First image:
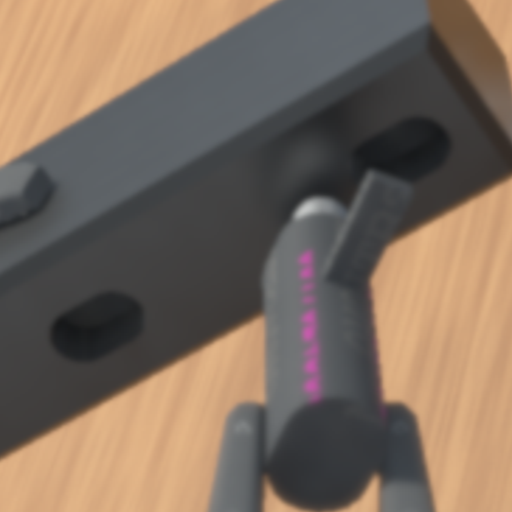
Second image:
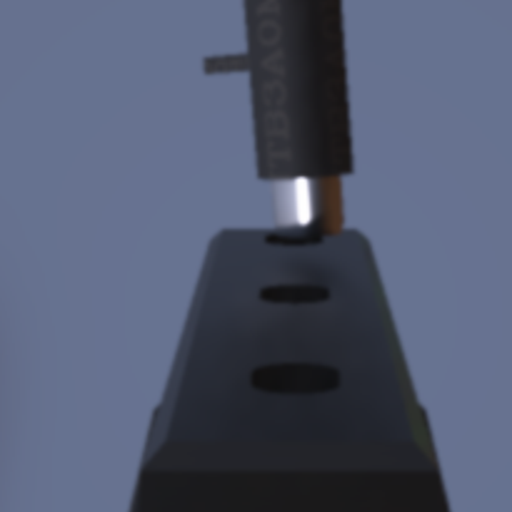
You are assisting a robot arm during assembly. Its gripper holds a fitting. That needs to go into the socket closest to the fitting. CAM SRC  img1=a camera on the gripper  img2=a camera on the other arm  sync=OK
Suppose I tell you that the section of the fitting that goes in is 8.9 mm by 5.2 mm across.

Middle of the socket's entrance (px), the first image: [399, 156]
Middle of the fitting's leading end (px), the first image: [313, 234]
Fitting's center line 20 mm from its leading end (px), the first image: [320, 341]
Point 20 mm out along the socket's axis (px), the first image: [414, 275]
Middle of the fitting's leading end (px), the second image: [309, 234]
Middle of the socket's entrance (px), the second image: [293, 238]
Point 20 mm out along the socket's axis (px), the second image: [293, 56]
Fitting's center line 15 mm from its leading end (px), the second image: [299, 90]
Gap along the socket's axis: 2.0 mm
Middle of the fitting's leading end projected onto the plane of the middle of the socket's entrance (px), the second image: [309, 253]
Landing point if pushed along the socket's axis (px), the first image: [313, 222]
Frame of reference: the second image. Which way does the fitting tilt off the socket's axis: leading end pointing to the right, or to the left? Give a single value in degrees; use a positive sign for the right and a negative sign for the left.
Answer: 4
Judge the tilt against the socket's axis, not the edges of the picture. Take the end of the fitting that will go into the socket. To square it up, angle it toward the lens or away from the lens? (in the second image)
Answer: Away from the lens
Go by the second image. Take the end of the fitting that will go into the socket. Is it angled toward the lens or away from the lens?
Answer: Toward the lens
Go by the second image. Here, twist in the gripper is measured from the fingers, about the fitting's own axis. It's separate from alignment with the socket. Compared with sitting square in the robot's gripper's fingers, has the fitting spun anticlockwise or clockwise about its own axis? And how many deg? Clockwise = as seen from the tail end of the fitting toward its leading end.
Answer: 23° clockwise
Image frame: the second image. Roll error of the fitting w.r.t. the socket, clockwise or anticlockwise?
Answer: Anticlockwise
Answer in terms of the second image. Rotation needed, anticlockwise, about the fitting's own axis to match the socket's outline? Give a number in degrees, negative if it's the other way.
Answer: -34
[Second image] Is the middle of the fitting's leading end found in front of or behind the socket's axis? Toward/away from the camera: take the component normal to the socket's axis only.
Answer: In front
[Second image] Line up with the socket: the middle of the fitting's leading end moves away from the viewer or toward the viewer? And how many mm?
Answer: 10.6 mm away
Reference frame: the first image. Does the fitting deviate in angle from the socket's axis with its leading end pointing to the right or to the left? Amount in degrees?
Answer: 0°
